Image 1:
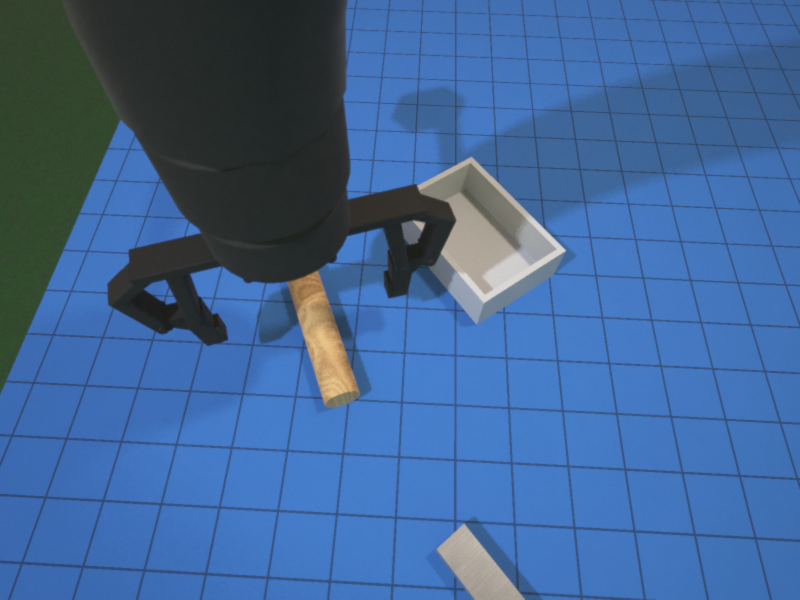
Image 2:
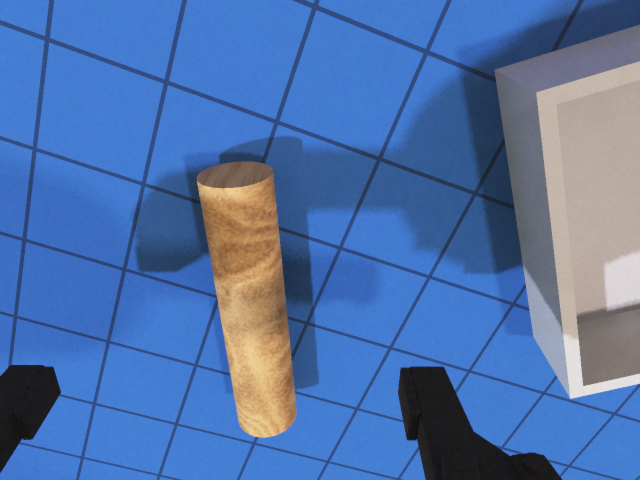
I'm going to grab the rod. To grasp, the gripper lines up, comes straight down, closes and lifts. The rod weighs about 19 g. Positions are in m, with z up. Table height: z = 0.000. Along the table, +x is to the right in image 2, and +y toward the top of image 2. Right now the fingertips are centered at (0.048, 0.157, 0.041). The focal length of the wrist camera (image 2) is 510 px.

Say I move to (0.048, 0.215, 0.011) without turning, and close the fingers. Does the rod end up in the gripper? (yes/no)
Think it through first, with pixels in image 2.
Open fingertips: (57, 129) and (401, 132)
Their height above the table: 0.011 m
Way in: clear.
Between the pads: nothing. They close 0.007 m to the side of it.
Answer: no
